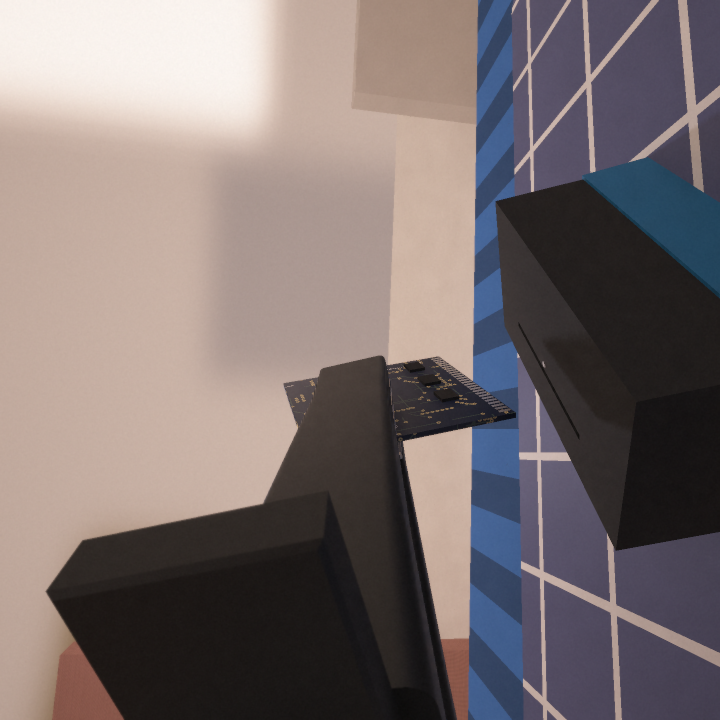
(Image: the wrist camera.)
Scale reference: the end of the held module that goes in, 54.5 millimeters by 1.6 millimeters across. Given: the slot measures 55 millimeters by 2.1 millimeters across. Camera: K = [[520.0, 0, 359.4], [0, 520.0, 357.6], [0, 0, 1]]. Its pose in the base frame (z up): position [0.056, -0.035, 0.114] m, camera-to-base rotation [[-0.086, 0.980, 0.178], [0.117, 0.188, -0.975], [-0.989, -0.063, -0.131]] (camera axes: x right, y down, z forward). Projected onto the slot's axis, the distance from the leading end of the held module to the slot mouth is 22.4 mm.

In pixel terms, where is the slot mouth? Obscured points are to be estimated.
[545, 373]

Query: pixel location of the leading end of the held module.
[472, 382]

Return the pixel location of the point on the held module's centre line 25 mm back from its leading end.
[398, 396]

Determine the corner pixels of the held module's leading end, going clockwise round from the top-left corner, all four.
[440, 356], [515, 411], [515, 416], [440, 360]

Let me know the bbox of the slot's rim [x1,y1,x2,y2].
[518, 321, 579, 439]

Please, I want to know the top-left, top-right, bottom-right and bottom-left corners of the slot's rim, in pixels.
[518, 321], [579, 434], [579, 439], [518, 326]

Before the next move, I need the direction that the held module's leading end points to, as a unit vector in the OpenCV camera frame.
[0.96, -0.16, 0.21]

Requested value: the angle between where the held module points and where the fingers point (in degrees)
75°

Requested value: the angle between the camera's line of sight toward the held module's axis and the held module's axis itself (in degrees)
66°

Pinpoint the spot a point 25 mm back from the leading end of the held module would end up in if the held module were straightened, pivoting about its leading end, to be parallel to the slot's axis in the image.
[396, 398]

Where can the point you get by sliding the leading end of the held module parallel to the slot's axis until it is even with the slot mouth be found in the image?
[541, 367]

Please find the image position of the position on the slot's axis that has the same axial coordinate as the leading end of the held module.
[474, 388]

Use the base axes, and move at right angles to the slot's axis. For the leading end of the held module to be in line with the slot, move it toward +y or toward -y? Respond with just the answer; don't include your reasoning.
+y

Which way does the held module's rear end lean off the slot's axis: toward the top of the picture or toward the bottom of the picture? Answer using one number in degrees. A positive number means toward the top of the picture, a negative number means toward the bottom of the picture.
1

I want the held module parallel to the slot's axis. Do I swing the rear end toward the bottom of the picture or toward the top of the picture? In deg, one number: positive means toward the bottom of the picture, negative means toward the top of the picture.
1

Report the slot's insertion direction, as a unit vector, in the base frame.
[-0.32, 0.16, -0.93]

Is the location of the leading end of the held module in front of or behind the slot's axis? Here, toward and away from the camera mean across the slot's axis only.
Behind

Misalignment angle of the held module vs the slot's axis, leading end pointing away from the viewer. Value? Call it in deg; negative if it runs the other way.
18

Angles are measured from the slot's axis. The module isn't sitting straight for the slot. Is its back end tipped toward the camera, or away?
Toward

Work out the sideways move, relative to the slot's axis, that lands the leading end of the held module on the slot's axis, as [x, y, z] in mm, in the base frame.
[1.4, 2.8, 0.0]

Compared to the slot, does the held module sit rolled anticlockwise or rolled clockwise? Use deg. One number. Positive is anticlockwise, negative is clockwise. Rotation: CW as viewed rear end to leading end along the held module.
19

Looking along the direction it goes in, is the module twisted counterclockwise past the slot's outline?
Yes.

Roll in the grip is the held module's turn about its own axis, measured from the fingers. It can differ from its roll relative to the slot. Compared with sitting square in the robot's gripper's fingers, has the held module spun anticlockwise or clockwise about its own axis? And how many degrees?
Anticlockwise, 1°

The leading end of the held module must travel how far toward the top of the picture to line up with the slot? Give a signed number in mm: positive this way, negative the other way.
-2

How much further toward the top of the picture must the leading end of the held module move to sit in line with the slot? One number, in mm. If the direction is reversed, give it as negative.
-2
